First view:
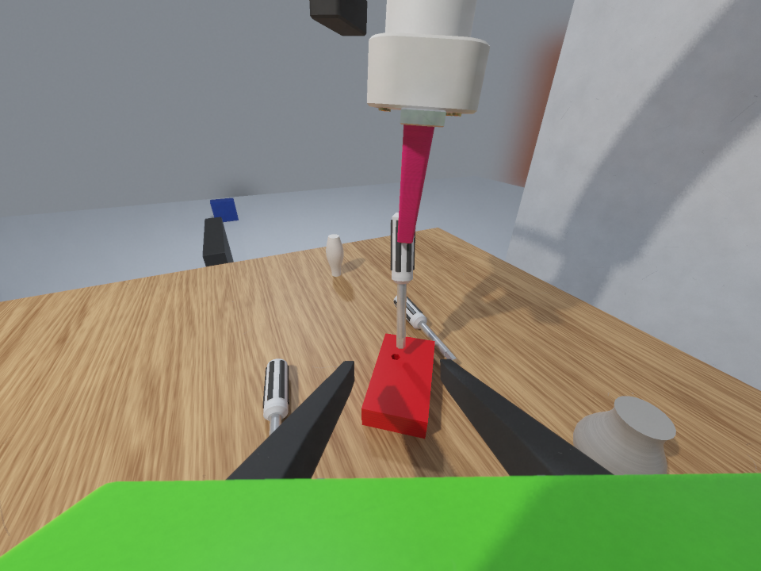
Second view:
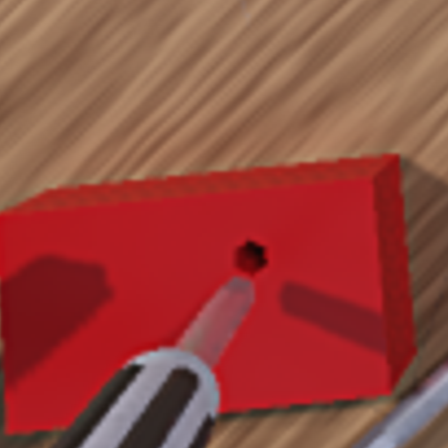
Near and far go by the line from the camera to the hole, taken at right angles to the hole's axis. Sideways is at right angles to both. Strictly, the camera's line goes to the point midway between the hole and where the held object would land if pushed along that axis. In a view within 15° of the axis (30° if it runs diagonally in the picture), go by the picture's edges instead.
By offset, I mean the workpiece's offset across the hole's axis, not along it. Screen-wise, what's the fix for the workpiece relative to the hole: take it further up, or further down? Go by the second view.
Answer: Take it further up on the screen.

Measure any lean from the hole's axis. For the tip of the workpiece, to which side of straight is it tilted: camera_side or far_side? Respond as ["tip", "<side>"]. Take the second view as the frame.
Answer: ["tip", "far_side"]

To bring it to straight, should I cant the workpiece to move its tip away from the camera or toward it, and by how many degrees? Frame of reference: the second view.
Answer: Tip toward the camera, 15°

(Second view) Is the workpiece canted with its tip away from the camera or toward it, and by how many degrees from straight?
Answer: Tip away from the camera, 15°
